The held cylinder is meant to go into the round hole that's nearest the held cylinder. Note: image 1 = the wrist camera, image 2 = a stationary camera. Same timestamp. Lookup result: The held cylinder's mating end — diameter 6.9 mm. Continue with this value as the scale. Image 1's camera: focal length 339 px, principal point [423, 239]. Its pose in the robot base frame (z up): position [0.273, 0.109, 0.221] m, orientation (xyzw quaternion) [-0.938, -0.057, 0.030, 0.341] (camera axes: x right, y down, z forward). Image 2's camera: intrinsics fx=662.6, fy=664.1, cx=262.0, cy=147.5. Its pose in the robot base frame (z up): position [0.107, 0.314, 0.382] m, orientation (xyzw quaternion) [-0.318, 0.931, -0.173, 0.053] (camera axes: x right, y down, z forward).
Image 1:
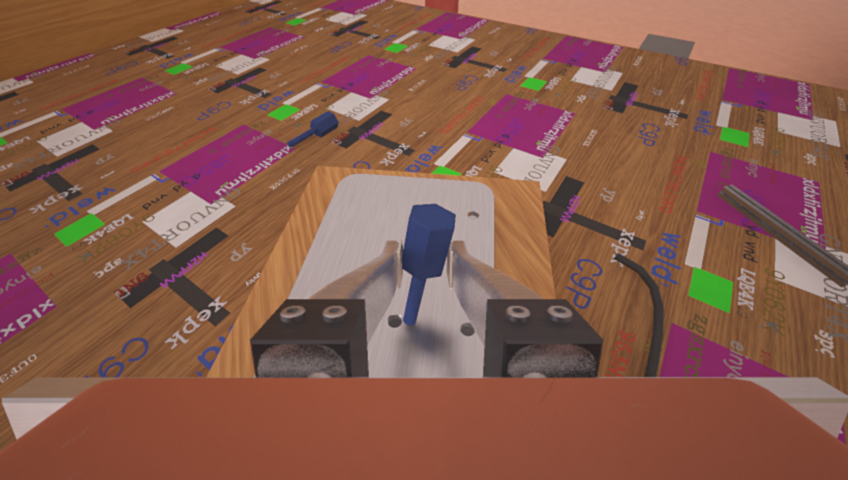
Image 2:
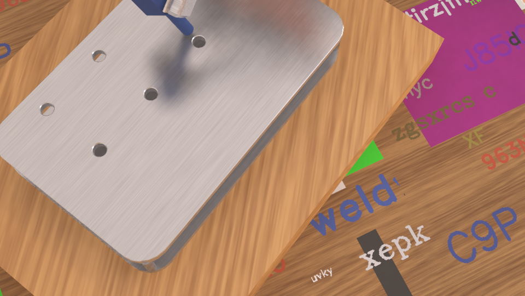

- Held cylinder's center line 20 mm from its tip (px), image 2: [174, 14]
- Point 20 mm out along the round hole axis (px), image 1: [391, 301]
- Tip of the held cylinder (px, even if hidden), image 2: [188, 30]
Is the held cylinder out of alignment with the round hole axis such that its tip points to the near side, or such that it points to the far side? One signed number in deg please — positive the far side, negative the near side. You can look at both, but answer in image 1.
-12
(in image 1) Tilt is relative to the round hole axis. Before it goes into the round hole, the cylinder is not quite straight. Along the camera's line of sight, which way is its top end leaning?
Away from the camera
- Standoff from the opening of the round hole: 0.0028 m
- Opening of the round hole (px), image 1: [394, 320]
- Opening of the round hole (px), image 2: [198, 41]
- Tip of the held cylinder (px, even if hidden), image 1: [409, 321]
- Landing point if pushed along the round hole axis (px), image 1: [409, 323]
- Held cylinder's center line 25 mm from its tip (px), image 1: [417, 285]
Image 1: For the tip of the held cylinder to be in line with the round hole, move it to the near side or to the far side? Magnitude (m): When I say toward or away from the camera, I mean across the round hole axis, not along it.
0.0030 m to the far side
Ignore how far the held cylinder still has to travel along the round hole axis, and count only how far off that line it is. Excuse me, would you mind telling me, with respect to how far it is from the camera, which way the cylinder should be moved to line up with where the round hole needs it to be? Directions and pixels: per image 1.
Farther from the camera
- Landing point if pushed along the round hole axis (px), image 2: [188, 32]
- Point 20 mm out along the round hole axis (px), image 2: [195, 22]
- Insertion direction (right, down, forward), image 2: [-0.01, 0.36, 0.93]
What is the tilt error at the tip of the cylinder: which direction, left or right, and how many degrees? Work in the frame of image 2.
Right, 17°
